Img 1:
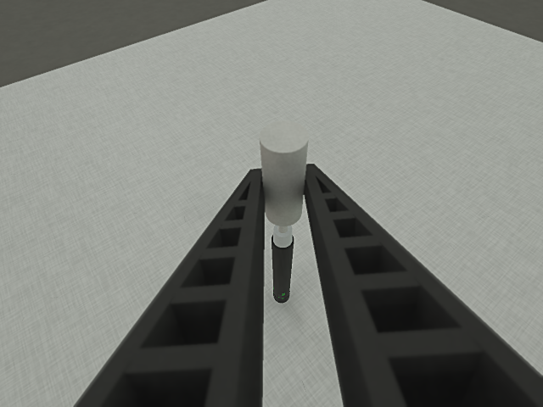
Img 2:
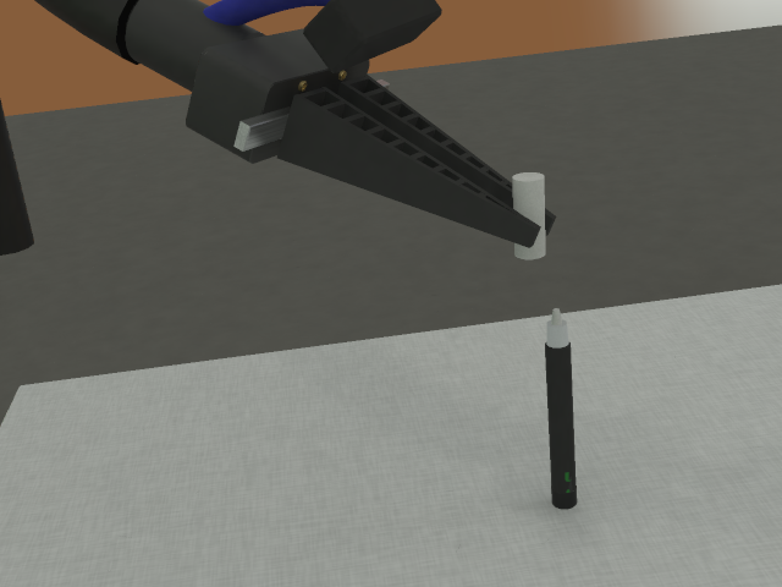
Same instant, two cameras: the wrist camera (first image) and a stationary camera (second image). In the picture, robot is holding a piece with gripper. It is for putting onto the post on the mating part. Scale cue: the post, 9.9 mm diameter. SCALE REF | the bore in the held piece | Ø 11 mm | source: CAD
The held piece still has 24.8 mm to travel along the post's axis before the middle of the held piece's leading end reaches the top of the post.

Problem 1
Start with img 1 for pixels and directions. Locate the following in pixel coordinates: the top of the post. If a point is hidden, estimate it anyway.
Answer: (283, 221)

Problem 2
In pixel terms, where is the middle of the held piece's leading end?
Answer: (283, 211)

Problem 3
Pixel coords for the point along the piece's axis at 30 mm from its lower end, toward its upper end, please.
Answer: (283, 151)

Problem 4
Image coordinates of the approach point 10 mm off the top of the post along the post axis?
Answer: (283, 209)

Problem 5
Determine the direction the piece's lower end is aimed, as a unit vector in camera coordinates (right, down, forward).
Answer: [0.03, 0.61, 0.79]

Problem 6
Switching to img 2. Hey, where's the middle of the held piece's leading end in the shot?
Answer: (530, 254)

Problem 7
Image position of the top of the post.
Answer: (556, 309)

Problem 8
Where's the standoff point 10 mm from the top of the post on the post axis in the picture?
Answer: (555, 288)

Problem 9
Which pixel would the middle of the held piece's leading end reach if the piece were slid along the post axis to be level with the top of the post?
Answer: (532, 306)

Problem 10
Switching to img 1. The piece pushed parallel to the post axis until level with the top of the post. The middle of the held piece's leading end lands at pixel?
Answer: (282, 243)

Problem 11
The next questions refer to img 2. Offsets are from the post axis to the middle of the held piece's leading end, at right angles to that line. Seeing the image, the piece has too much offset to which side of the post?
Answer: The left

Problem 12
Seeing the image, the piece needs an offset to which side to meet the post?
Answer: The right

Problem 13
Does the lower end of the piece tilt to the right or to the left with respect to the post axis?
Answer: left

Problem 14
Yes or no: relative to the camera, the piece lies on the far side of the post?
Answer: Yes
